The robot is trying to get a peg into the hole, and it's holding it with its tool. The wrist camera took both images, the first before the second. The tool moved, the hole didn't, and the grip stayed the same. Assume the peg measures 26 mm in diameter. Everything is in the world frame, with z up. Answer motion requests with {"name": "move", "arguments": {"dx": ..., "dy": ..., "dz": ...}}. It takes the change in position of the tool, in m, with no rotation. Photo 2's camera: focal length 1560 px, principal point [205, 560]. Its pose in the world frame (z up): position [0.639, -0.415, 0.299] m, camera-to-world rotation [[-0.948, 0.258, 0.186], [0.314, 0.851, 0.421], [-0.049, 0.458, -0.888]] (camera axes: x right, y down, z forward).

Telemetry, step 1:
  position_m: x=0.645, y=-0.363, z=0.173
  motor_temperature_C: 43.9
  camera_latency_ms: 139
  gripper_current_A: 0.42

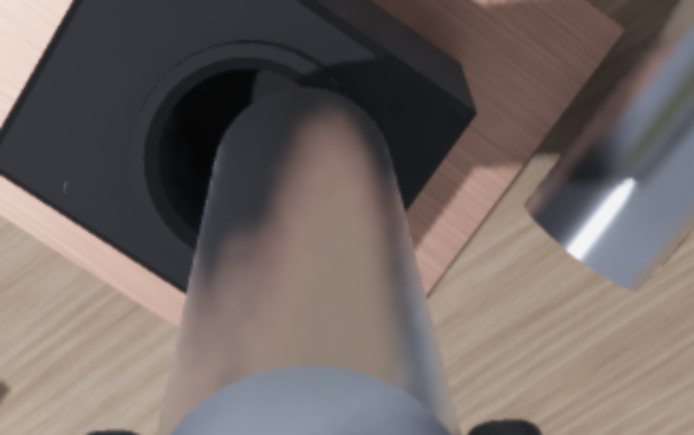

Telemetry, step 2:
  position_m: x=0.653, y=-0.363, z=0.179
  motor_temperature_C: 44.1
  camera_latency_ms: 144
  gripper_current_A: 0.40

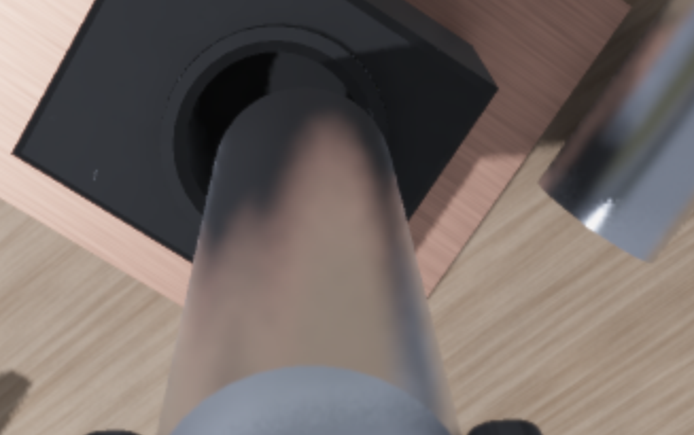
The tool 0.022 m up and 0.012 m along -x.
{"name": "move", "arguments": {"dx": -0.012, "dy": 0.000, "dz": 0.022}}
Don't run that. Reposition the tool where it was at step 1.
{"name": "move", "arguments": {"dx": -0.008, "dy": 0.000, "dz": -0.006}}
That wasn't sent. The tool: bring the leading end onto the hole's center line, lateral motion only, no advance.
{"name": "move", "arguments": {"dx": 0.004, "dy": -0.002, "dz": 0.000}}
